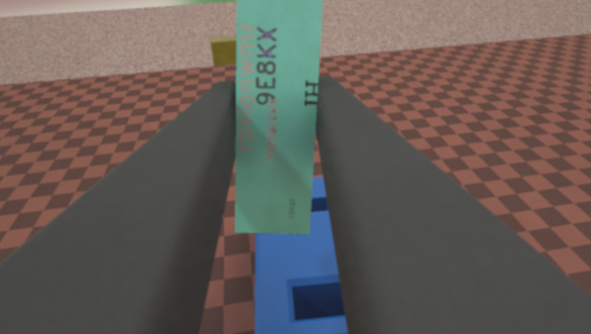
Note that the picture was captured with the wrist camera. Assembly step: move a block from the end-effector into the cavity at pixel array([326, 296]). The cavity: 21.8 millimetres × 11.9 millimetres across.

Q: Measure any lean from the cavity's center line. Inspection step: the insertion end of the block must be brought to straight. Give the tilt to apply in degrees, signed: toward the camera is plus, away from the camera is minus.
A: -15.7°

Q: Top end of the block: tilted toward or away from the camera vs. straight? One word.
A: away

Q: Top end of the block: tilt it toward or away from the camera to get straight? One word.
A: toward

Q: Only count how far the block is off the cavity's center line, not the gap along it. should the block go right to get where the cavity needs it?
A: yes

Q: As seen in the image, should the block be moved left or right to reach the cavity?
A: Right

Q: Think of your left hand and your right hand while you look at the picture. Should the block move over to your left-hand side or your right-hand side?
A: It should move over to the right-hand side.

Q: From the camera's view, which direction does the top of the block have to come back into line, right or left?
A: Left

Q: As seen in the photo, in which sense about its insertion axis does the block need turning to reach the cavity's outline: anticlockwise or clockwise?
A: anticlockwise

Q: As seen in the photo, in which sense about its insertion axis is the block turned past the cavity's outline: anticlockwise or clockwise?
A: clockwise

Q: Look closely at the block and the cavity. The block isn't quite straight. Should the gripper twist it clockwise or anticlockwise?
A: anticlockwise
